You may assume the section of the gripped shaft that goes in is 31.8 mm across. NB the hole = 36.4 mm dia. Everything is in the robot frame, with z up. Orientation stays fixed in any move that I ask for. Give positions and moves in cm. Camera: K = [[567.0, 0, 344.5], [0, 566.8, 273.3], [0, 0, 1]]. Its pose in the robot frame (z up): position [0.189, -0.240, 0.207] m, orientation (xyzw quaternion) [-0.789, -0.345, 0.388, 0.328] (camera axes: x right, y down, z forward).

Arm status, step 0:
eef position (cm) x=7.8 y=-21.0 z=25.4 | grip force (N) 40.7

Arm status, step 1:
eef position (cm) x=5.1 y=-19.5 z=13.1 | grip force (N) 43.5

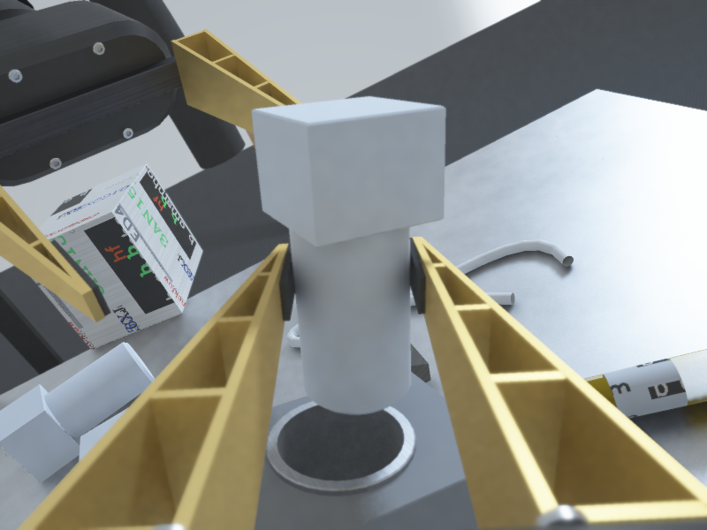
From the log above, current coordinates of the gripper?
x=5.1 y=-19.5 z=13.1

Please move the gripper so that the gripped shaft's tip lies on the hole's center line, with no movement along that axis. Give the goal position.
x=5.9 y=-20.5 z=13.5
